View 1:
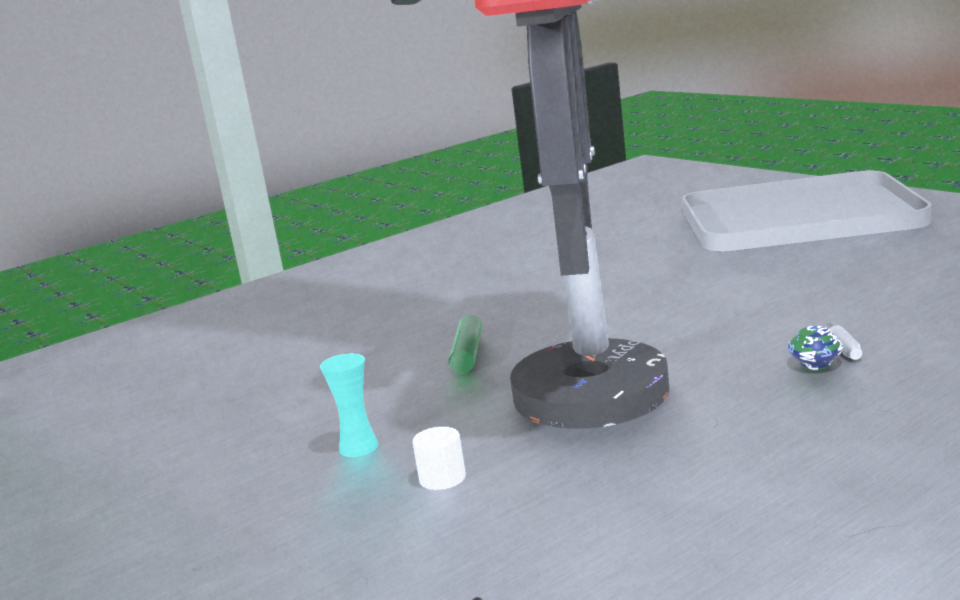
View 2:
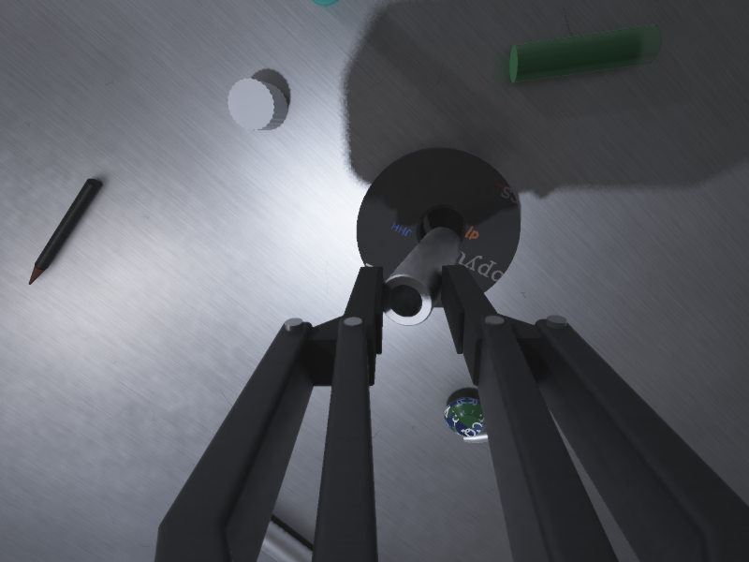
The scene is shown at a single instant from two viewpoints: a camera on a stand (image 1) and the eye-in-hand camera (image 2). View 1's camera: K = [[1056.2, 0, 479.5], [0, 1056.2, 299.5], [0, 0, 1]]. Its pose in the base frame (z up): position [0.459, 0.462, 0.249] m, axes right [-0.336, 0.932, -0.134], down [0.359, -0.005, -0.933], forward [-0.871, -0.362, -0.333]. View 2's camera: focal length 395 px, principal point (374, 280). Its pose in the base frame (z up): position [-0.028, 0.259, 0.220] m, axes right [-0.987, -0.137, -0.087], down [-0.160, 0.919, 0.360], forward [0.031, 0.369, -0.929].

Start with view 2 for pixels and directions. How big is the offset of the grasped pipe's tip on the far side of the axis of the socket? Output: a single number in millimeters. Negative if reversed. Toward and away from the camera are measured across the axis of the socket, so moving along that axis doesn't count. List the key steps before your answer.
View 2: tip at (441, 246), socket at (443, 231)
View 1: tip at (591, 345), socket at (586, 366)
Let g be the gap along the axis, d the offset away from view 2's camera, and s the offset to the right in view 2
s ≈ -2.6 mm
In view 2 it looks 6.7 mm out along the axis: 0.25 g + 0.97 d + 0.02 s = 6.7
In view 1 it looks 11.2 mm out along the axis: 0.92 g + 0.07 d + 0.4 s = 11.2
Solving: g = 13.0 mm, d = 3.6 mm
=> 3.6

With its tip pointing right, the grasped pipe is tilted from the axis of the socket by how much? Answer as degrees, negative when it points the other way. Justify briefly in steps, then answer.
Tip at (441, 246)
50 mm back along its center line: (418, 280)
If it were straight, that would be at (451, 282)
The difference has a component of 30.9 px left
At about 2.63 px/mm, that's 30.9 / 2.63 = 11.7 mm
Its rear end leans asin(11.7 / 50) = 14° that way, so its tip points right
=> 14

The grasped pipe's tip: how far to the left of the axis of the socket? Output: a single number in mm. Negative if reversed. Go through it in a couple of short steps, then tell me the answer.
Tip at (441, 246), socket at (443, 231)
Gap along the axis ≈ 13.1 mm
Pushed straight in, it lands at (440, 239)
Its miss has a component of 5.0 px left
Scale that way ≈ 1.93 px/mm
Offset = 5.0 / 1.93 = 2.6 mm
=> 2.6
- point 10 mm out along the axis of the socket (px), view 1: (584, 349)
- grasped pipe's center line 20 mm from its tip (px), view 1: (586, 315)
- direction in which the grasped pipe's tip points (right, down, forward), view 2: [0.33, -0.35, 0.88]
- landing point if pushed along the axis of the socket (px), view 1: (593, 367)
